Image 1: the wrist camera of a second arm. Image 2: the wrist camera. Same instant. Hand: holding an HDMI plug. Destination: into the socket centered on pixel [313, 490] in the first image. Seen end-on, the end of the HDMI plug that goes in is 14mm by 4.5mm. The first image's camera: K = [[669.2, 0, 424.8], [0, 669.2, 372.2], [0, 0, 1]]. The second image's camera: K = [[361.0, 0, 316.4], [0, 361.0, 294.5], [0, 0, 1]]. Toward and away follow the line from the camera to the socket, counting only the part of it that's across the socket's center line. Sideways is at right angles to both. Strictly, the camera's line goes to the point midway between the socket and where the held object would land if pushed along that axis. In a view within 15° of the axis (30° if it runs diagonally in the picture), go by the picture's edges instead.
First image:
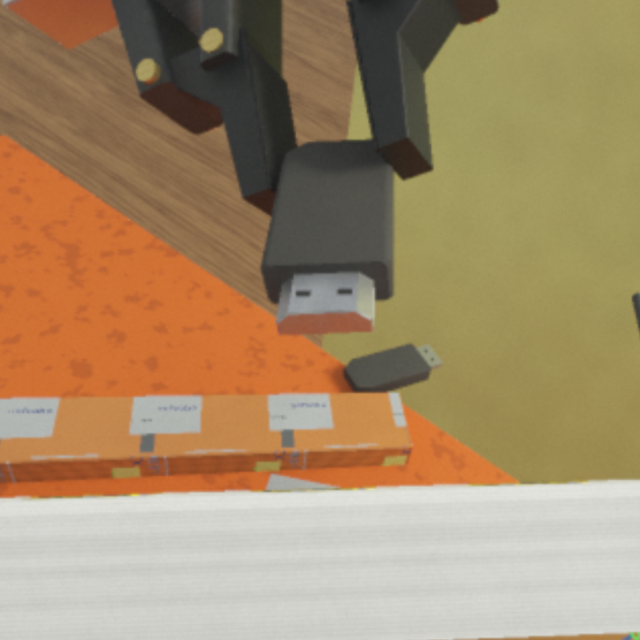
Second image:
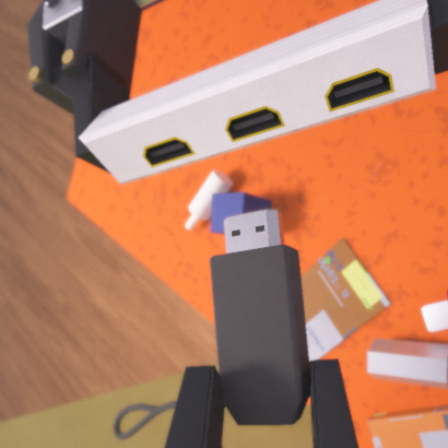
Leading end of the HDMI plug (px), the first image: (324, 323)
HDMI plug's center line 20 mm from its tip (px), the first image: (332, 241)
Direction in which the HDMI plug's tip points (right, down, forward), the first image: [0.03, 0.73, -0.68]
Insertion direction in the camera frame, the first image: [0.03, 0.99, -0.14]
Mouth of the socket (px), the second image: (252, 123)
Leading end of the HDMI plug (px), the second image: (250, 215)
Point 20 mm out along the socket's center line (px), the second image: (234, 170)
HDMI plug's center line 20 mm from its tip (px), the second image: (258, 299)
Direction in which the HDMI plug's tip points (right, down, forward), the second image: [-0.10, -0.99, 0.06]
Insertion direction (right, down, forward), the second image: [0.10, -0.80, 0.59]
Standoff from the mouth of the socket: 23.4 mm
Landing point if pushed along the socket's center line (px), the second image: (268, 157)
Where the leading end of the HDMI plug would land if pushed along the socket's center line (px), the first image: (325, 487)
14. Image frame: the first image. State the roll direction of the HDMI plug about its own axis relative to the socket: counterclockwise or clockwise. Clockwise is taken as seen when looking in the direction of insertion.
Clockwise
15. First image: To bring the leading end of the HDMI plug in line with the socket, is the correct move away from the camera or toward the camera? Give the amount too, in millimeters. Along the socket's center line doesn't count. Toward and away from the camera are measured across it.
9.8 mm toward
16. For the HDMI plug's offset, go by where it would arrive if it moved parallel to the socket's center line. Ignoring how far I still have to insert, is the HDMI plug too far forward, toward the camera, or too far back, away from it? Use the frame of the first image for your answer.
It's too far back.
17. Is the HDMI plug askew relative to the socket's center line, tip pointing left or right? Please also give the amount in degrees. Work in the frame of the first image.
5° left
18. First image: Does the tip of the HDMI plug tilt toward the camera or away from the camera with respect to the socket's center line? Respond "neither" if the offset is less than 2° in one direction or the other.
Toward
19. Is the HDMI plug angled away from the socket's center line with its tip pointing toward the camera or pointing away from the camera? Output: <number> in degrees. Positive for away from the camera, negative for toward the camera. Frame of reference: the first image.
-35
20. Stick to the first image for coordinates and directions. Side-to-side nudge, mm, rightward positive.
-1.5 mm
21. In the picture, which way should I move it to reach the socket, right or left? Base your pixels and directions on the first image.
left
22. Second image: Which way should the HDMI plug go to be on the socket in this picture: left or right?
left
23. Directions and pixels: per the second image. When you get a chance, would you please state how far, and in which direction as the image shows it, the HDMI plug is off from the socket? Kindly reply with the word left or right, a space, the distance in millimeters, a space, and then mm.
right 6.6 mm
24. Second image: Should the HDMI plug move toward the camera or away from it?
toward
